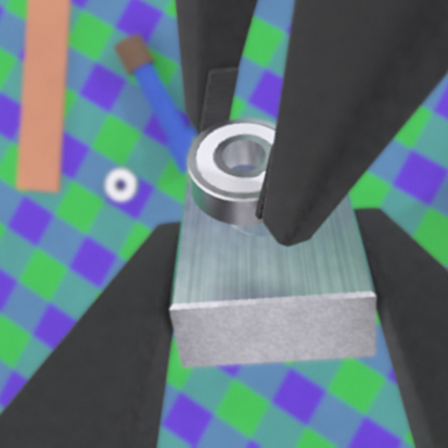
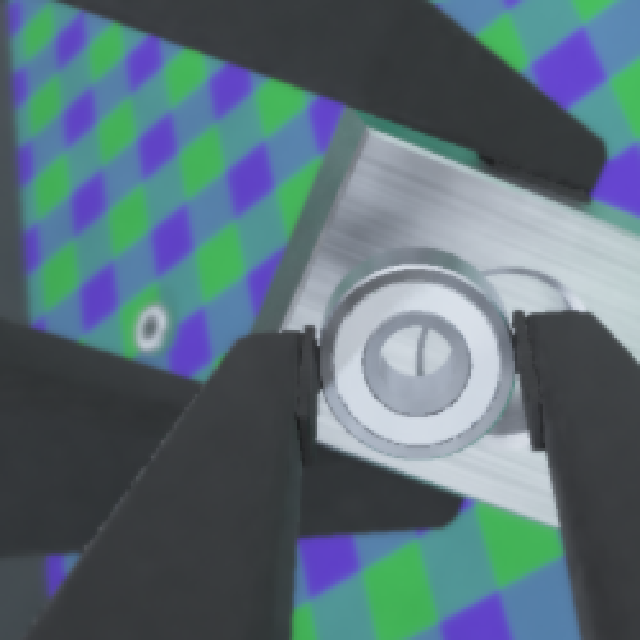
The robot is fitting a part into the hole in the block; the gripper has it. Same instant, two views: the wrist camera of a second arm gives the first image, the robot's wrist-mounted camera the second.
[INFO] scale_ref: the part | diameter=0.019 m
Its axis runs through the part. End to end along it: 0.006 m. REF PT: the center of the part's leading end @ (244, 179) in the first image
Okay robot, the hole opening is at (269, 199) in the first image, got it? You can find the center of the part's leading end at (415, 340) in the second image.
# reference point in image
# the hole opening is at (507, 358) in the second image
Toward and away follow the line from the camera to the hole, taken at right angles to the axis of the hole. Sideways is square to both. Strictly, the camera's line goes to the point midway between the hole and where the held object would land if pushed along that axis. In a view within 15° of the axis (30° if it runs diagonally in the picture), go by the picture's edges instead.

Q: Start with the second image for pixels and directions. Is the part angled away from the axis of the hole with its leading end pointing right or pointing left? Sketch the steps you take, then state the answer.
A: Leading end at (415, 340)
10 mm back along its center line: (417, 381)
If it were straight, that would be at (436, 381)
The difference has a component of 16.5 px left
At about 11.02 px/mm, that's 16.5 / 11.02 = 1.5 mm
Its tail end leans asin(1.5 / 10) = 9° that way, so its leading end points right
=> right
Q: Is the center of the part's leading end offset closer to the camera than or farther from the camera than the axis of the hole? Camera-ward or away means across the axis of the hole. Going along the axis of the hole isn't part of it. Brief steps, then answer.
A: The second image: leading end at (415, 340), hole at (507, 358)
The first image: leading end at (244, 179), hole at (269, 199)
Let g be the gap along the axis, d the offset away from the second image's camera, and s the offset to the right in the second image
s ≈ -7.4 mm
In the second image it looks -6.3 mm out along the axis: 0.43 g + 0.9 d + 0.05 s = -6.3
In the first image it looks 3.6 mm out along the axis: 0.76 g + 0.51 d + 0.4 s = 3.6
Solving: g = 19.2 mm, d = -15.8 mm
=> closer
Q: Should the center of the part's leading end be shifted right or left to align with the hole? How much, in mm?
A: right, 7.4 mm
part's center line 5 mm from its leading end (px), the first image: (244, 158)
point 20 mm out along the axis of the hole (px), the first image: (262, 120)
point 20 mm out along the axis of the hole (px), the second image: (558, 435)
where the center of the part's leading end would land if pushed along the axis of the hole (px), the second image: (383, 277)
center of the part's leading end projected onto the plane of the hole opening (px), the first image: (254, 263)
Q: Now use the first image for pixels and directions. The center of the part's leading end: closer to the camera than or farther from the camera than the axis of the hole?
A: closer
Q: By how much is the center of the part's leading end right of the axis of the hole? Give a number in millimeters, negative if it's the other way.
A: -4.3
